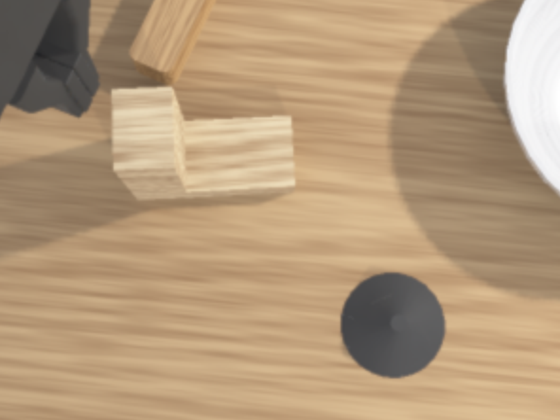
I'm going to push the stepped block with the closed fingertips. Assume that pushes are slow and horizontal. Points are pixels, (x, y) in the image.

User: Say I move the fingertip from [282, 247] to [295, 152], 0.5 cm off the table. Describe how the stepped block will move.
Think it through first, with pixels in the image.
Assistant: In the image, it goes mostly up.
The center of mass is at [181, 150]. Projected to the push's height, it's at [185, 161].
The push's line passes right of the center of mass.
Pushing up, right of the center of mass, turns it counterclockwise.
Answer: It slides, and turns counterclockwise by about 30° (seen from above).
